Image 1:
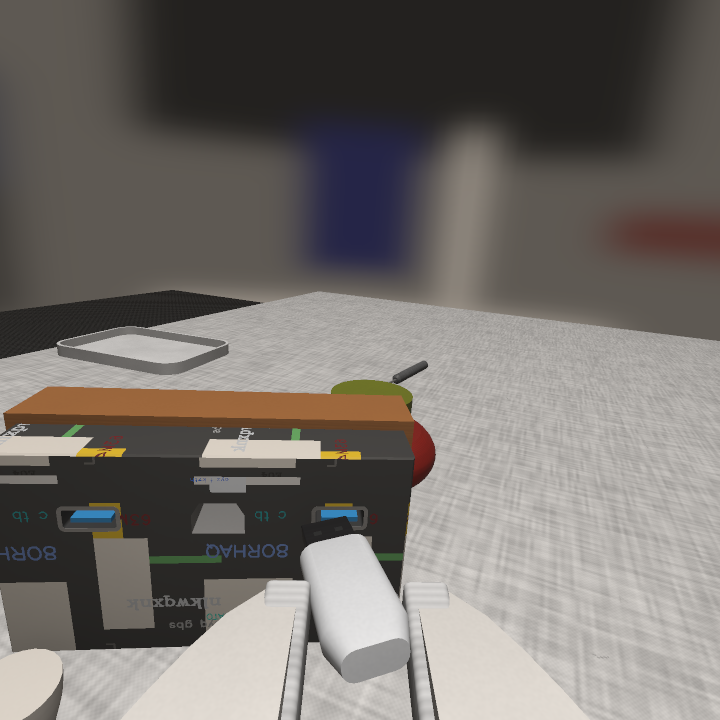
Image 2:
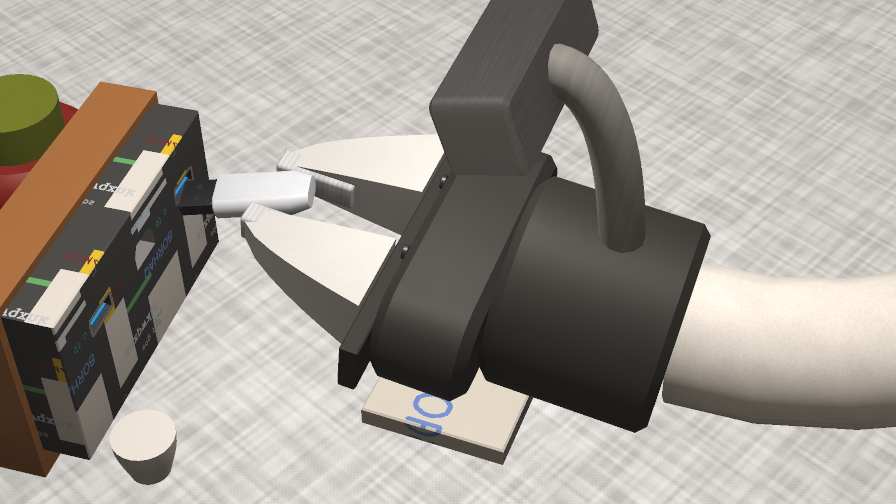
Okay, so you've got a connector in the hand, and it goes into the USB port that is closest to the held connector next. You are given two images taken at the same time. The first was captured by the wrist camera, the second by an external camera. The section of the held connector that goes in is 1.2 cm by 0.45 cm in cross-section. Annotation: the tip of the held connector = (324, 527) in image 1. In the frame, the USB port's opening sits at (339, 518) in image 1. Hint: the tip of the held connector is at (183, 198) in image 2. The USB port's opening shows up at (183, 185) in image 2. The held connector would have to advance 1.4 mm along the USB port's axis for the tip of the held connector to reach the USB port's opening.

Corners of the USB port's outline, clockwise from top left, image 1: (315, 509), (364, 509), (362, 526), (315, 526)
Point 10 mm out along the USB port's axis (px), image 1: (341, 544)
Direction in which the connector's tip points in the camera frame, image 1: [-0.27, -0.14, 0.95]
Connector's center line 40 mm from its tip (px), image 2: (299, 192)
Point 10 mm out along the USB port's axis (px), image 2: (211, 191)
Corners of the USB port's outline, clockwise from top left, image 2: (190, 168), (192, 180), (177, 203), (175, 191)
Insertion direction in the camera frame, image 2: [-0.96, -0.18, 0.20]
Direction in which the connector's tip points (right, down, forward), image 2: [-0.98, 0.04, 0.17]
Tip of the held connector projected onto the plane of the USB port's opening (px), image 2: (179, 197)
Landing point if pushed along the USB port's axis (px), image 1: (324, 524)
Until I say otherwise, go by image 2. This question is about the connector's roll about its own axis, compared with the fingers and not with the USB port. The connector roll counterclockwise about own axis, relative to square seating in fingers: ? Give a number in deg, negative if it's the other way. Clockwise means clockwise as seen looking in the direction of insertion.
6
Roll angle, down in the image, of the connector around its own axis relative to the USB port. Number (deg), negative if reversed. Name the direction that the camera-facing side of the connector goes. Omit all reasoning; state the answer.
7
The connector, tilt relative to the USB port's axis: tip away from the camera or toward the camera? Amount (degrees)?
Toward, 1°
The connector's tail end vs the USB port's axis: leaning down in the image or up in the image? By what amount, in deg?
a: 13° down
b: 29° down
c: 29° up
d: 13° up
d
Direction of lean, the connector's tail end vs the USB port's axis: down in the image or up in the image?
Up
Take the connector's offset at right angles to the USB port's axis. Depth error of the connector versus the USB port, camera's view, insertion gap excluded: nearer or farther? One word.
nearer
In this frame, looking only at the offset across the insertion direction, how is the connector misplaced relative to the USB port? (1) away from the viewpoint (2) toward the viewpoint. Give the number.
2
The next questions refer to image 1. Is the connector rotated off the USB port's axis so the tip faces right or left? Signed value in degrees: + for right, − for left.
-11
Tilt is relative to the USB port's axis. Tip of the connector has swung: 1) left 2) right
1
